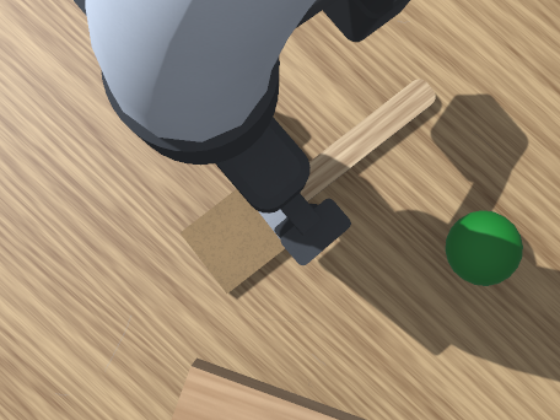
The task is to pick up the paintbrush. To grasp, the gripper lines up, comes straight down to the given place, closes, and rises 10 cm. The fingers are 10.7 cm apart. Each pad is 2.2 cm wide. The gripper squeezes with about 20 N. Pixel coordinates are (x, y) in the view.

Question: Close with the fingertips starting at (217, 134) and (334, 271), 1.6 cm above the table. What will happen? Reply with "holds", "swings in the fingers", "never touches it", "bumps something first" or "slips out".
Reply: never touches it
